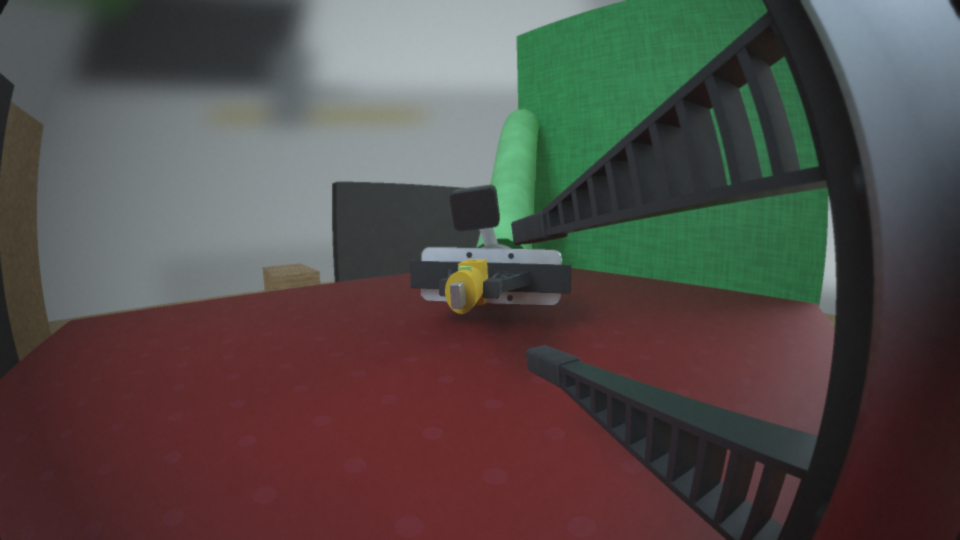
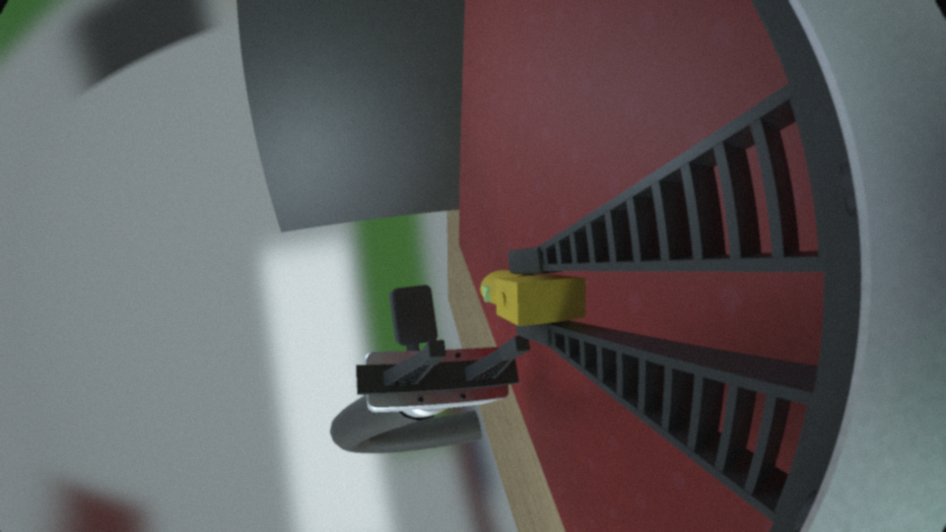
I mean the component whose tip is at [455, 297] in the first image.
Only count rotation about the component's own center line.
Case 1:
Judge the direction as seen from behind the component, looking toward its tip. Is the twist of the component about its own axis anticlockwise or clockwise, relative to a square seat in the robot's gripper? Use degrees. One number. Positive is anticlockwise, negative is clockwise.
-4
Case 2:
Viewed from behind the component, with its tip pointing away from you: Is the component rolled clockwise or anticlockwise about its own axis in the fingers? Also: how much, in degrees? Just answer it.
Clockwise, 4°
